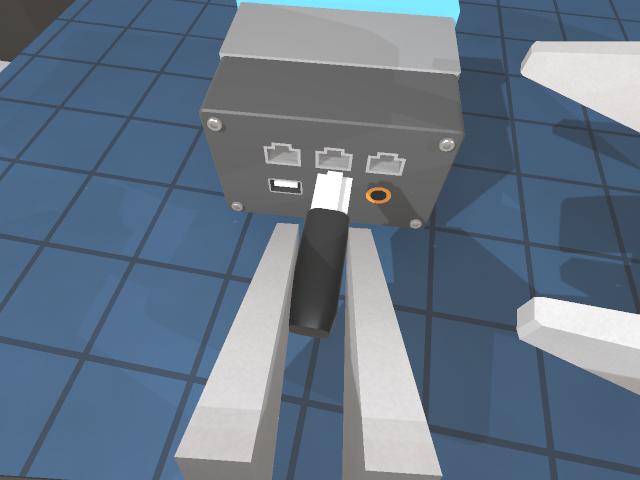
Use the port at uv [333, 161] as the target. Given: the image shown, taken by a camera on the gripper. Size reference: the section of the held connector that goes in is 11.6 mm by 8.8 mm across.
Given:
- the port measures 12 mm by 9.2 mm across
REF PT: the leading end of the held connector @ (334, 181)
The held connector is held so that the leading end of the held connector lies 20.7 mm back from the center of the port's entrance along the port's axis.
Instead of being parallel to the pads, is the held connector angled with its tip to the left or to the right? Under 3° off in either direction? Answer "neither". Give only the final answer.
Right
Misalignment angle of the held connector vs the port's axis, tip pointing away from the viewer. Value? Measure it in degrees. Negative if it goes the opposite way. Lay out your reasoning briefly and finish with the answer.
Tip at (334, 181)
50 mm back along its center line: (309, 325)
If it were straight, that would be at (318, 321)
The difference has a component of 5.7 px away from the viewer
At about 1.27 px/mm, that's 5.7 / 1.27 = 4.5 mm
Its back end leans asin(4.5 / 50) = 5° that way, so its tip points toward the viewer
=> -5
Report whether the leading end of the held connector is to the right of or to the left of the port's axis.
Right
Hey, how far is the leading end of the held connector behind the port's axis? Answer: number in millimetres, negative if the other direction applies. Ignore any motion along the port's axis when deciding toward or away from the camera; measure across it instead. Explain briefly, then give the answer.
Tip at (334, 181), port at (333, 161)
Gap along the axis ≈ 20.7 mm
Pushed straight in, it lands at (339, 138)
Its miss has a component of 23.1 px toward the viewer
Scale that way ≈ 1.93 px/mm
Offset = 23.1 / 1.93 = 12.0 mm
=> -12.0
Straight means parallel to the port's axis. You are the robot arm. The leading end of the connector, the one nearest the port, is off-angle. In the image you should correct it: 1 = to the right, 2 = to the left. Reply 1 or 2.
2
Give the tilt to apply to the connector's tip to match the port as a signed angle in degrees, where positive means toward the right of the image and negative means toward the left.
-3°
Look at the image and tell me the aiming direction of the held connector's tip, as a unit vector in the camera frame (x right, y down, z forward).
[0.16, -0.88, 0.45]
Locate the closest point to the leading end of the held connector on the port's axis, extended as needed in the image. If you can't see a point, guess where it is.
(328, 202)
